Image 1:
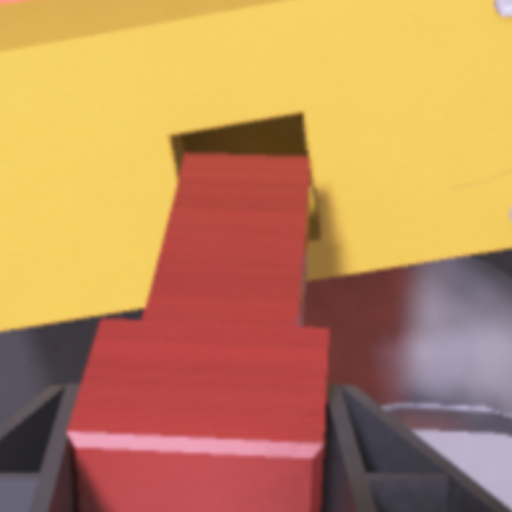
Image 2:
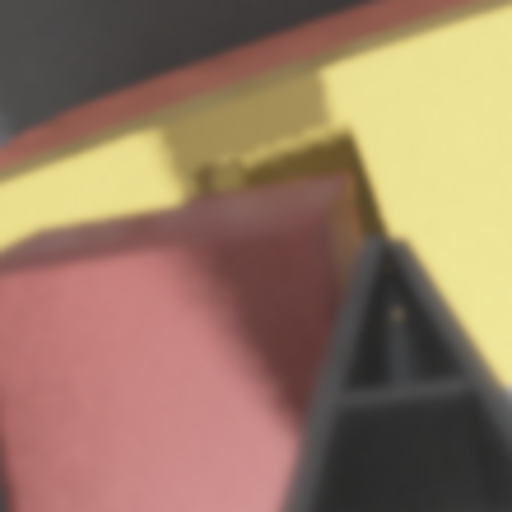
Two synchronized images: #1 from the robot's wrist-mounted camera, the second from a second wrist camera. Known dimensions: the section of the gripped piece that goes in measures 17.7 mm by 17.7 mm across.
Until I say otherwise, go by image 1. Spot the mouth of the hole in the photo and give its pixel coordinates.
(246, 189)
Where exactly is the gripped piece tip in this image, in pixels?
(247, 210)
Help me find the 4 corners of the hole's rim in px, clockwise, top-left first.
(169, 136), (303, 113), (321, 239), (193, 261)
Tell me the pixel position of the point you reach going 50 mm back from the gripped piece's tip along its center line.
(218, 391)
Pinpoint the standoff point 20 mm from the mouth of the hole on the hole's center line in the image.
(250, 236)
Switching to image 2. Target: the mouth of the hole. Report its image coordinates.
(298, 224)
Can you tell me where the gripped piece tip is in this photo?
(284, 259)
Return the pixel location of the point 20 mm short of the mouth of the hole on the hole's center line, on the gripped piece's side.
(268, 263)
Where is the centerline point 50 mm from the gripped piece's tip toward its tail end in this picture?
(227, 341)
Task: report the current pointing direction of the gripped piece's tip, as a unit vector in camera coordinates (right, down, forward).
[-0.07, -0.21, 0.98]
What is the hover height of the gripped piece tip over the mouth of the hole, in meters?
0.0128 m
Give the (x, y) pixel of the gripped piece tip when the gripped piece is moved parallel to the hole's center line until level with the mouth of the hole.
(302, 234)
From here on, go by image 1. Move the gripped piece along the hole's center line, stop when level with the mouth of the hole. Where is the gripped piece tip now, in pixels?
(245, 180)
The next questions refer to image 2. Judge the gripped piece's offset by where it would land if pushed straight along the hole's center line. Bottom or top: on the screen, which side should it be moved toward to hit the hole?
top
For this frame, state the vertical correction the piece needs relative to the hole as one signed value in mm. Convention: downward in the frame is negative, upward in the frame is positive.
+1.2 mm
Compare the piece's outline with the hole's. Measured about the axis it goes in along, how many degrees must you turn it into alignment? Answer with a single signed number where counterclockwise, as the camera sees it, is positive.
+10 degrees
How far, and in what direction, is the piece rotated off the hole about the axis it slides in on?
10 degrees clockwise
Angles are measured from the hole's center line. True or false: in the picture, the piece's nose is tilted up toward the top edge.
False
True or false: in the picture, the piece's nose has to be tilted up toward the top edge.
True
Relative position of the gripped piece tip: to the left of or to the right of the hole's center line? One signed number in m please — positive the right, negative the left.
0.0004
